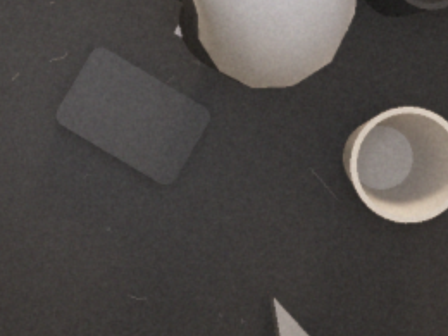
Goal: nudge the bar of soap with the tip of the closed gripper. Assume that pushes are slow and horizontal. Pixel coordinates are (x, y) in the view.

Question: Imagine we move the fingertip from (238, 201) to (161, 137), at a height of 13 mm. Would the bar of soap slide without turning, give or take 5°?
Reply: Yes
